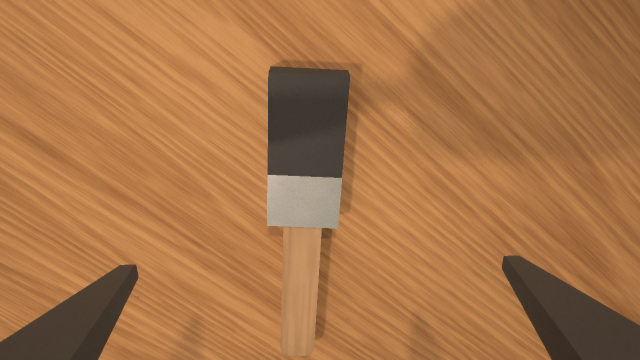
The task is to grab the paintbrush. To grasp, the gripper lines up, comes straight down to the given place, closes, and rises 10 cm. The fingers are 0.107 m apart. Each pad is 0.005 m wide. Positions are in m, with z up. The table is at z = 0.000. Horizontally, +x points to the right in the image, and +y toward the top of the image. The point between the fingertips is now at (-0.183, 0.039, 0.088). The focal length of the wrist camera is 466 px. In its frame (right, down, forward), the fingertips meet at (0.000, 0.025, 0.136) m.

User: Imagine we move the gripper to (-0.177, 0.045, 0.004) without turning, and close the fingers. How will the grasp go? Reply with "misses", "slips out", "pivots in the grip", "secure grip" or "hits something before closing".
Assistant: secure grip
